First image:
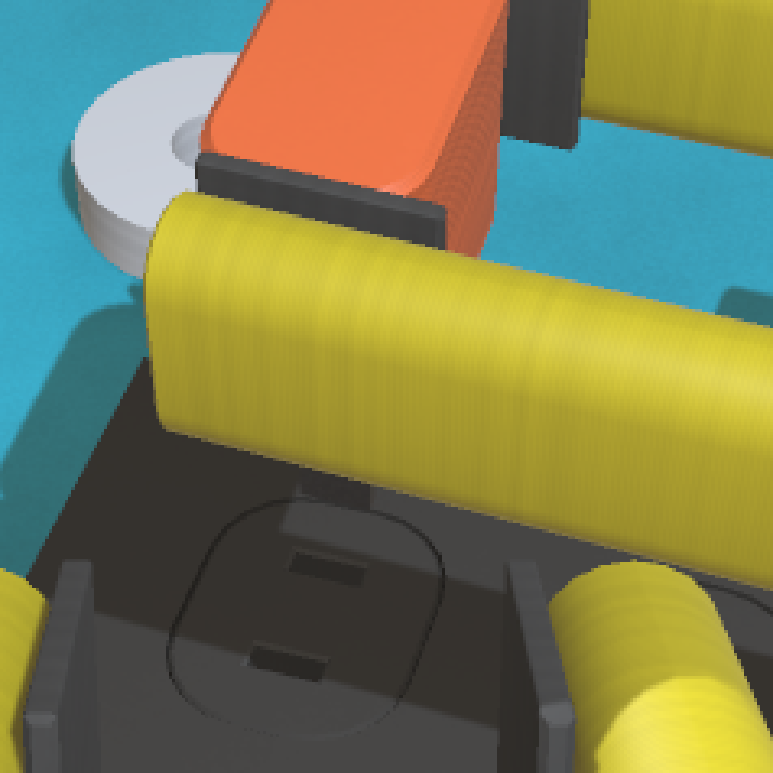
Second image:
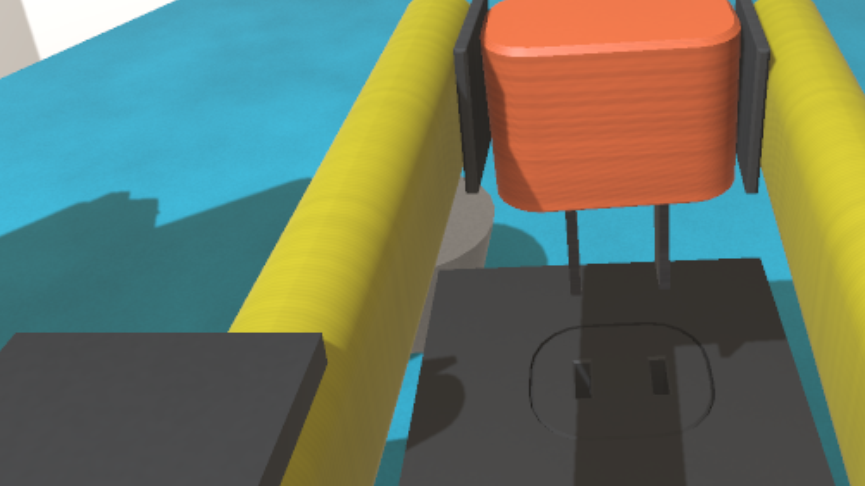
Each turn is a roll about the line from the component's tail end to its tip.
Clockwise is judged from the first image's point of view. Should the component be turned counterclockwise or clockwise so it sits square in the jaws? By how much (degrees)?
3.6° clockwise

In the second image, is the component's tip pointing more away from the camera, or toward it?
Away
